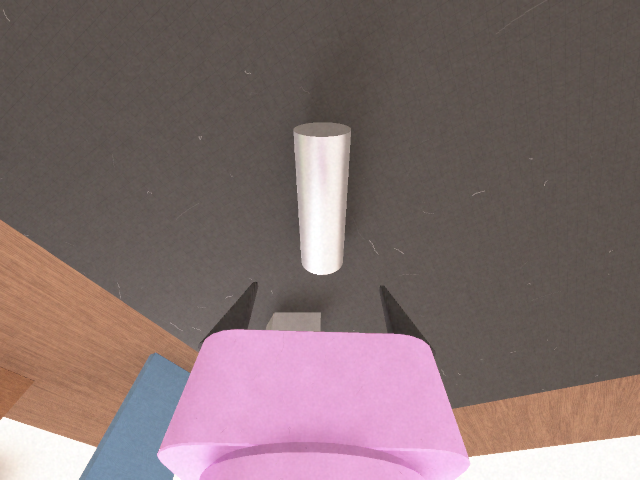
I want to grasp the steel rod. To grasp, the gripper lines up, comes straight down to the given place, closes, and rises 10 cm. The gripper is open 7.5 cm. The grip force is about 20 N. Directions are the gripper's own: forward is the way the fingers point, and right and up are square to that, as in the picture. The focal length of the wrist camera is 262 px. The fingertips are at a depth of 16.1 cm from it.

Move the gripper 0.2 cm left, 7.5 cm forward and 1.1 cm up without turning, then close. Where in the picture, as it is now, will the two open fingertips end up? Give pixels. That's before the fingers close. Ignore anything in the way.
(272, 208) and (364, 211)

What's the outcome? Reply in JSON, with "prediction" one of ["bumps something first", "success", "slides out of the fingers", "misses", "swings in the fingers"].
{"prediction": "slides out of the fingers"}
